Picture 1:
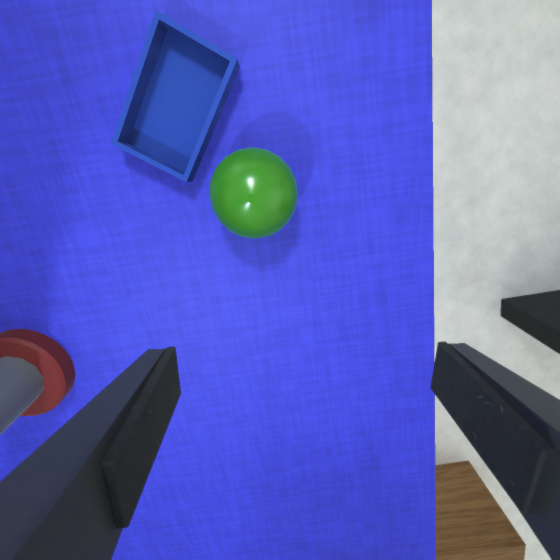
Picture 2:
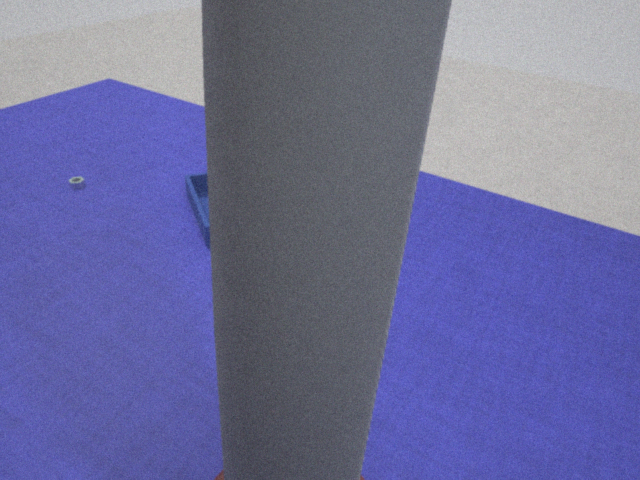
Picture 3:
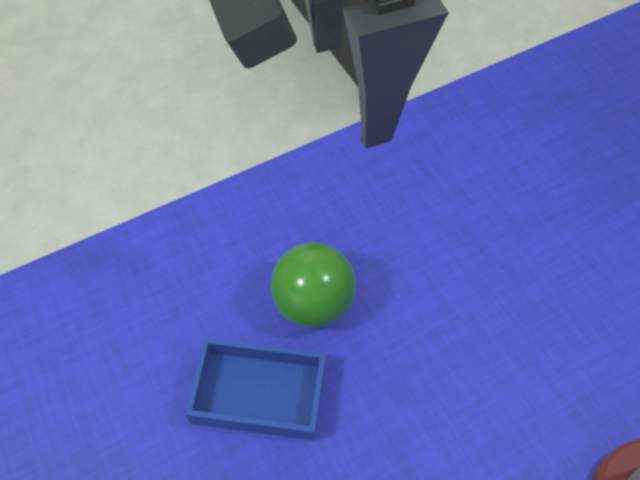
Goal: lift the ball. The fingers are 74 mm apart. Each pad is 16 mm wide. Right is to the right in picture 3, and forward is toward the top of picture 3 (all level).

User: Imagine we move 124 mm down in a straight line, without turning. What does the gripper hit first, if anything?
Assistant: Nothing
